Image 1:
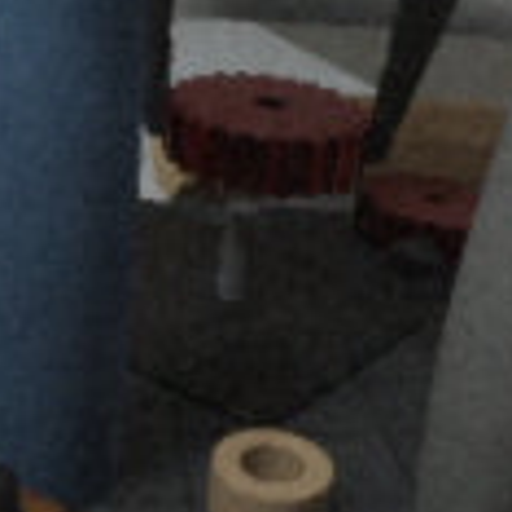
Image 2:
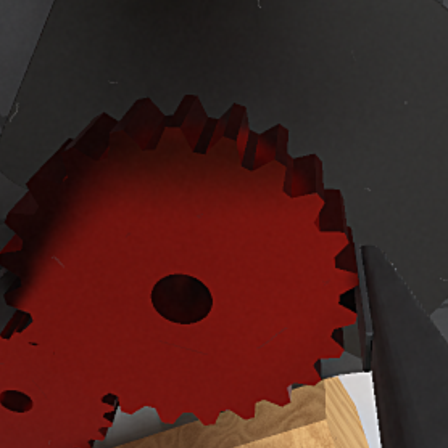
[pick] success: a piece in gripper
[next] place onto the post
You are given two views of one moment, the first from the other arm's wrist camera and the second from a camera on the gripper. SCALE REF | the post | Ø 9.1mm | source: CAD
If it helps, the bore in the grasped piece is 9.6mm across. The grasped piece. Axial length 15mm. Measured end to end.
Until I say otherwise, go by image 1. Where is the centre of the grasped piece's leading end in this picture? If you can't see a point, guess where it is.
[263, 156]
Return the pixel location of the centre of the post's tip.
[243, 207]
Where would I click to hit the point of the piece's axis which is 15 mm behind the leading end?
[270, 104]
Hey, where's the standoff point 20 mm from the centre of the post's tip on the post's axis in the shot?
[252, 137]
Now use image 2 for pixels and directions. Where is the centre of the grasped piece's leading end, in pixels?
[196, 251]
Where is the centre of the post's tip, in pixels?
[225, 207]
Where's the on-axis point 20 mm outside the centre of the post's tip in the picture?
[212, 265]
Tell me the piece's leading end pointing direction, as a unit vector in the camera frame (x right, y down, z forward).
[0.00, -0.54, 0.84]
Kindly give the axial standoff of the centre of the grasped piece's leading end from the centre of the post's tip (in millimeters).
15 mm
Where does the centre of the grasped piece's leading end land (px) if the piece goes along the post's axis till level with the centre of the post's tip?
[207, 208]
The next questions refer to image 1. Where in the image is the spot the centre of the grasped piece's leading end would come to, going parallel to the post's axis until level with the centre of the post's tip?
[256, 208]
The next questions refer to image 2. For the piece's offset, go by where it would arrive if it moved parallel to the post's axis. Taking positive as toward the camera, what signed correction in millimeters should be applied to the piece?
+1 mm
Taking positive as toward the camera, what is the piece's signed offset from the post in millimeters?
-1 mm
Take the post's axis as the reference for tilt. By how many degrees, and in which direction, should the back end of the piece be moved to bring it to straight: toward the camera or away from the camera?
4°, away from the camera
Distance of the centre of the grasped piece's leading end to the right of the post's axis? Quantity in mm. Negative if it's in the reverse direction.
-3
